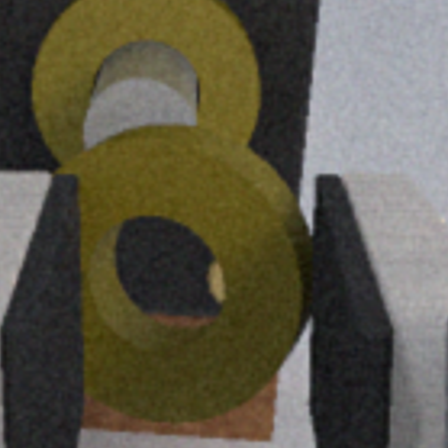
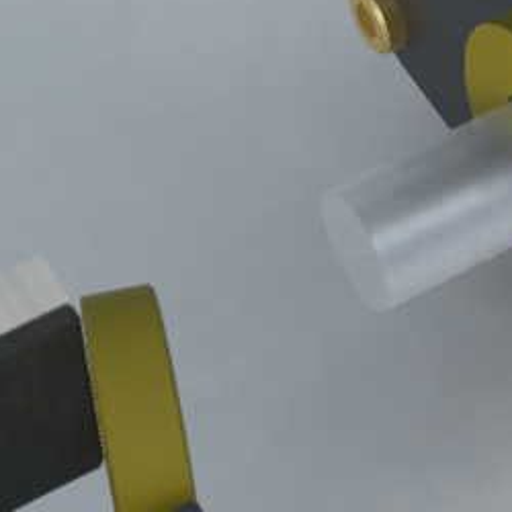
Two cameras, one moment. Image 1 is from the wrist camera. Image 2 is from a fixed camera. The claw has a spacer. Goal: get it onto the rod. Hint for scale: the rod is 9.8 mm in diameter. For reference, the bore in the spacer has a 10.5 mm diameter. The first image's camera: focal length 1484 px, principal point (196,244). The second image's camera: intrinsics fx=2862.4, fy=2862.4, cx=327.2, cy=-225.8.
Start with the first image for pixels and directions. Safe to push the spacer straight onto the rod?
No. Swing the spacer's rear end 18° to the right, pivoting on its leading end. Shift the spacer 0.4 cm to the left and 0.6 cm nearer to the camera. Then slide it straight on.
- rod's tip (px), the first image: (140,134)
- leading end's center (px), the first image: (178,263)
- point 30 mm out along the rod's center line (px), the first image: (124,241)
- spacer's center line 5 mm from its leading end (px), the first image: (156,283)
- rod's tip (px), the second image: (354,251)
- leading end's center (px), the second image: (178,435)
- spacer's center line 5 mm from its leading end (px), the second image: (109,449)
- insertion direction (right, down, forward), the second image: [0.87, -0.37, 0.34]
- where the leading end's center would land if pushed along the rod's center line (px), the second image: (381,333)
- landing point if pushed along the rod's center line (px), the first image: (180,201)
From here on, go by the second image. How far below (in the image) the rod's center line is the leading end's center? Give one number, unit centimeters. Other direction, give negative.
0.6
